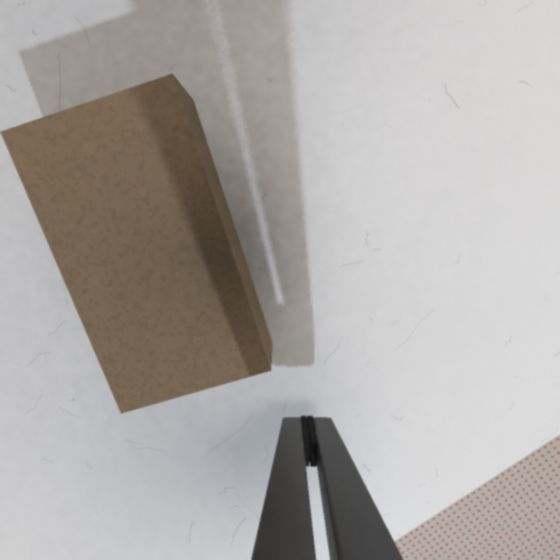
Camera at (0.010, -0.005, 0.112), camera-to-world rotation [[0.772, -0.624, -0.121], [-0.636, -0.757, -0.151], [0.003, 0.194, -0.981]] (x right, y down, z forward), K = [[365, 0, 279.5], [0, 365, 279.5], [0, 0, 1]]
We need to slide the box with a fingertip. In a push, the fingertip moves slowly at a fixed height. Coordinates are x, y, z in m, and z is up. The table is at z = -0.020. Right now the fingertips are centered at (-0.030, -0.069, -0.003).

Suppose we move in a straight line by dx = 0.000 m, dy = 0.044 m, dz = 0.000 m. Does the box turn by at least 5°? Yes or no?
No

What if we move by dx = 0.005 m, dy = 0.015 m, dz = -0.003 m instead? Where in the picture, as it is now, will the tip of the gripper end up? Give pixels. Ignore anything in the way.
(290, 384)

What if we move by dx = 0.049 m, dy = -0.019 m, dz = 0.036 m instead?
(522, 450)

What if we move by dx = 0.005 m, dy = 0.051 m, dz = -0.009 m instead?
(226, 301)
